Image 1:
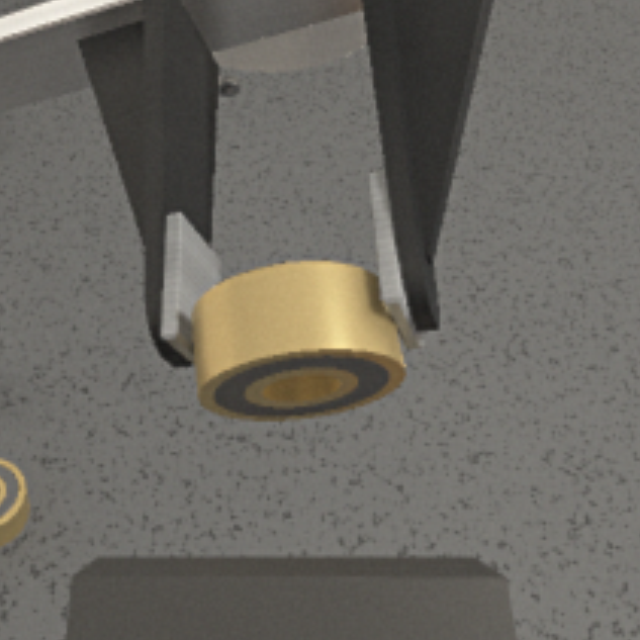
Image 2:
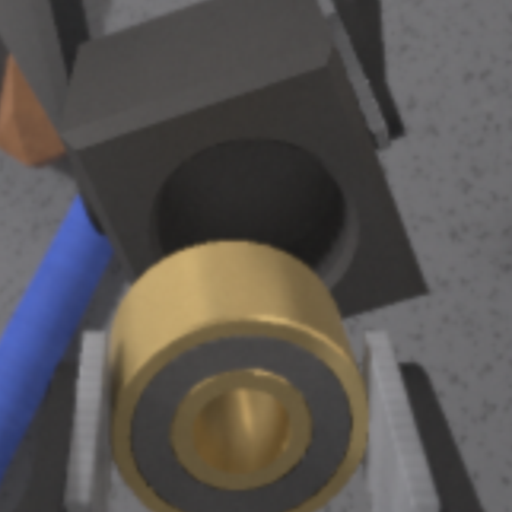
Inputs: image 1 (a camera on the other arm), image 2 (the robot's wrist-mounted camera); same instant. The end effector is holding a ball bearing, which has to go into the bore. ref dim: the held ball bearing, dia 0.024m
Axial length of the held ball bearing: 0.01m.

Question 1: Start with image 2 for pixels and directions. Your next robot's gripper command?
Swing the ball bearing's tail end 5° left and 2° away from the camera, pivoting on its leading end. Move the ball bearing 0.004 m right and 0.003 m away from the camera. Then slide it straight in.
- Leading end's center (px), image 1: (301,389)
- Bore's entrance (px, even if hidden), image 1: (275,586)
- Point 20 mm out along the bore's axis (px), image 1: (269,405)
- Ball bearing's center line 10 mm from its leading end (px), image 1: (289,310)
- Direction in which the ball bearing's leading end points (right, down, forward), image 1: [0.08, 0.86, -0.50]
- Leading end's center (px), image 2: (226,345)
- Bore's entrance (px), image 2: (253,230)
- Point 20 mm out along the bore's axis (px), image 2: (270,358)
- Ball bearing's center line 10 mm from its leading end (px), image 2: (240,427)
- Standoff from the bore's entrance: 0.021 m
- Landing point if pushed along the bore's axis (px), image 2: (216,215)
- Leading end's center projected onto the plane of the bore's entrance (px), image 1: (311,581)
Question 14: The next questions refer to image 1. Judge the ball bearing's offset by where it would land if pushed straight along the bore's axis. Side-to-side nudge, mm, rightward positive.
-4 mm
